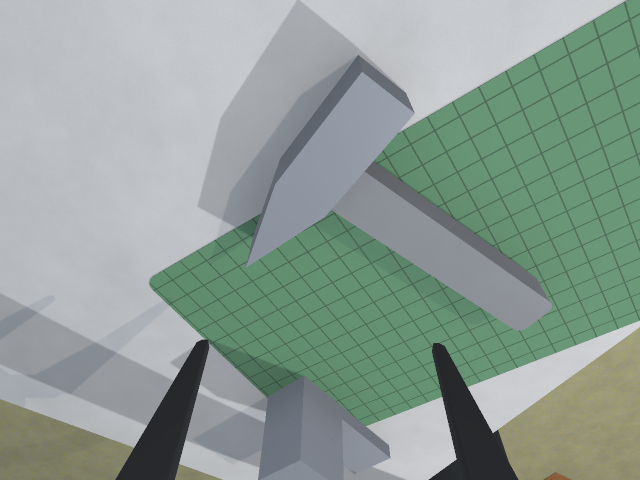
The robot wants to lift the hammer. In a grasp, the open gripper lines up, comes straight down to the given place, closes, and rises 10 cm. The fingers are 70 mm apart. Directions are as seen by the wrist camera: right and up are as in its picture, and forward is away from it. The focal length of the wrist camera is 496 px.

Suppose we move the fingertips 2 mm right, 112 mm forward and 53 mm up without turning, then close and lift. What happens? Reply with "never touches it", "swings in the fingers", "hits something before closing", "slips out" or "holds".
hits something before closing
